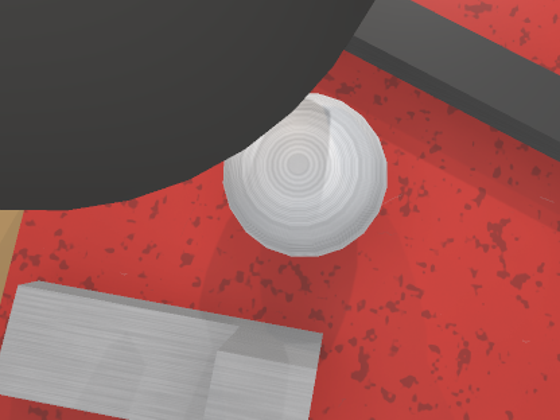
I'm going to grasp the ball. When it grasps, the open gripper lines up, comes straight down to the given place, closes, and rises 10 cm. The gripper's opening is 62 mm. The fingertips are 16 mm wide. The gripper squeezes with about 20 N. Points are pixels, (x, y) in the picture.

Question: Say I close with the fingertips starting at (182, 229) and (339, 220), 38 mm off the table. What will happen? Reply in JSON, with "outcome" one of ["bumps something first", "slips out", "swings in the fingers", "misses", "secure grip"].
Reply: {"outcome": "bumps something first"}
